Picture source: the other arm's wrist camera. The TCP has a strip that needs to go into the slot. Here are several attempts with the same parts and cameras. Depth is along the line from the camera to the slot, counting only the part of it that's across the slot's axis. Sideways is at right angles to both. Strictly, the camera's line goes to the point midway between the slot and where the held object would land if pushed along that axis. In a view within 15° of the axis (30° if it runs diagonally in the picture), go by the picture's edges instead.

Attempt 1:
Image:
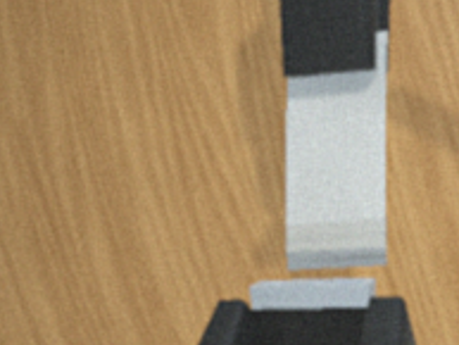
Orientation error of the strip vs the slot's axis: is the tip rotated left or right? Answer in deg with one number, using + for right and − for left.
-3
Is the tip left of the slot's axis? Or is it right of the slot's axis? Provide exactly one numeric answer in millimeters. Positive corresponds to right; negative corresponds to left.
5.9
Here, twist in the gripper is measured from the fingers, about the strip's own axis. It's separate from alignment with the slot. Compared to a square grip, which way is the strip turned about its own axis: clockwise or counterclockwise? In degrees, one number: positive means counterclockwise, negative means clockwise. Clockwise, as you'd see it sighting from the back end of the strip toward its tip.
0
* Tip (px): (336, 267)
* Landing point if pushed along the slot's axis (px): (337, 281)

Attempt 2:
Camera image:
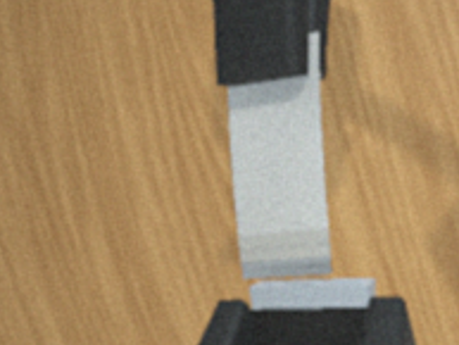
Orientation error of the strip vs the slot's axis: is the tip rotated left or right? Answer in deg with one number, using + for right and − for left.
1
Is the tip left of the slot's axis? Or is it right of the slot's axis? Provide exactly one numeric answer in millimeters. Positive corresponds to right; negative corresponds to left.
-5.5
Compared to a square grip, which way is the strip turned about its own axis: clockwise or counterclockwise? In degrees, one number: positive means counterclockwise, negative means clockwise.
-1
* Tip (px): (286, 276)
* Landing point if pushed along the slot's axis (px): (287, 283)

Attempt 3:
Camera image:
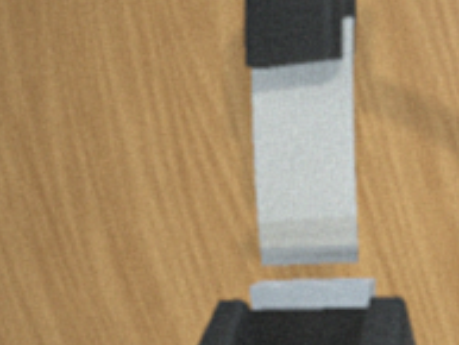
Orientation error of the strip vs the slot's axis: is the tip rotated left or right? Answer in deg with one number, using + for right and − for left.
0
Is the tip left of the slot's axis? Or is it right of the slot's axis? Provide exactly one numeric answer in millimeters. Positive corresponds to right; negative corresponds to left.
0.0
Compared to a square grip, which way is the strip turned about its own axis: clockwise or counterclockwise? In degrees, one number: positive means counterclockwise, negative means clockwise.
0
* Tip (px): (309, 263)
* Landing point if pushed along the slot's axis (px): (311, 282)

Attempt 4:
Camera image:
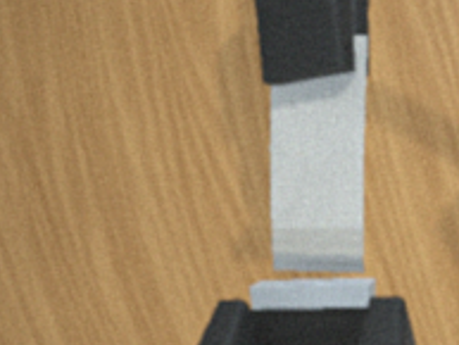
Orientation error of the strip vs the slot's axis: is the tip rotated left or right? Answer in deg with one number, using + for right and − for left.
-2
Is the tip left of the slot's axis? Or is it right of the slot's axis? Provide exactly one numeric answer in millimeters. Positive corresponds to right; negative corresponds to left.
1.7
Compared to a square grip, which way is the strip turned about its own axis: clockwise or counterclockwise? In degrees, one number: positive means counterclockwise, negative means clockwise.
0
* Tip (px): (317, 270)
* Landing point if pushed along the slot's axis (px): (318, 277)

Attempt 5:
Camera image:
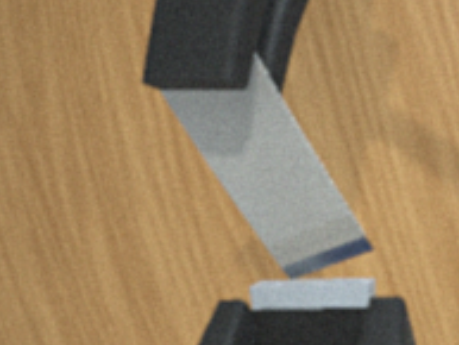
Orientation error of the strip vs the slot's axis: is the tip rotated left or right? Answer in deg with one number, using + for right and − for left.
28
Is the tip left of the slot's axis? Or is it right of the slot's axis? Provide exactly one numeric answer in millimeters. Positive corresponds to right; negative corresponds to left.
4.7
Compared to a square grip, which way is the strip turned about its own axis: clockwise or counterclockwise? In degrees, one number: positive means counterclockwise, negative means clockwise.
-17
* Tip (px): (330, 265)
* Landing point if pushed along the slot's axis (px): (332, 281)

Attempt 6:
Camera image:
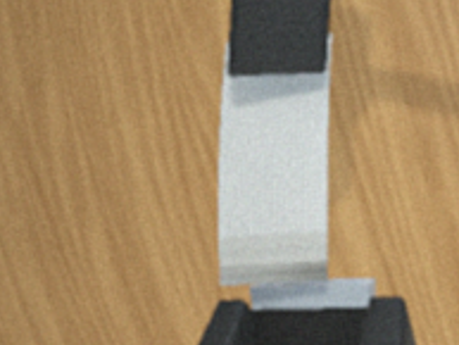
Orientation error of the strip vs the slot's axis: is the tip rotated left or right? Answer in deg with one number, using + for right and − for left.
-4
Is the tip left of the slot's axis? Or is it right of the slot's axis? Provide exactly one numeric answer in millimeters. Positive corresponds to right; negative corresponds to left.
-8.3
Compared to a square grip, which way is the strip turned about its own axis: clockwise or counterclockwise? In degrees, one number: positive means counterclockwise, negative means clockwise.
-14
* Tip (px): (273, 282)
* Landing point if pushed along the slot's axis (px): (274, 295)

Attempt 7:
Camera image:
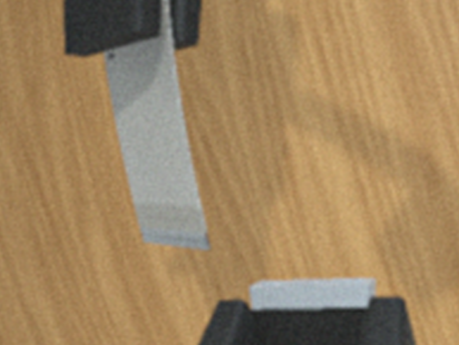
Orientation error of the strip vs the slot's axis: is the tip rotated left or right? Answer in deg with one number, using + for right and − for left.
7
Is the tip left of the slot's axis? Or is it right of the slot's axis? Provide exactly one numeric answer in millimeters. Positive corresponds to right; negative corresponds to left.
-30.1
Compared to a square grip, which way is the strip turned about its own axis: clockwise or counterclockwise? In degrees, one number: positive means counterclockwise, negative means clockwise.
-17
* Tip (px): (175, 245)
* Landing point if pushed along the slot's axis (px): (182, 296)

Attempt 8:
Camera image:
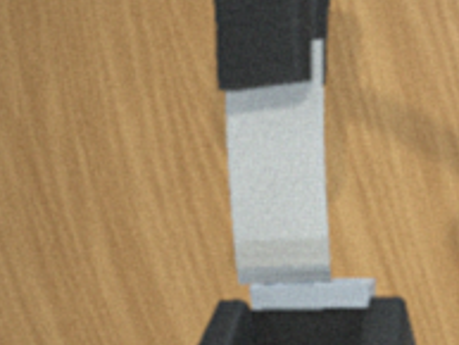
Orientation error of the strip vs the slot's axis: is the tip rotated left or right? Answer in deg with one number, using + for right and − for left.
0
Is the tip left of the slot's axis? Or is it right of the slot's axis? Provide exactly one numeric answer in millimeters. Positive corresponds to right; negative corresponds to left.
-6.2
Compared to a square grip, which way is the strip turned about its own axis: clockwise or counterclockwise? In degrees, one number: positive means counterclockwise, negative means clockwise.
0
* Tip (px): (283, 282)
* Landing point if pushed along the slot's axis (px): (283, 283)
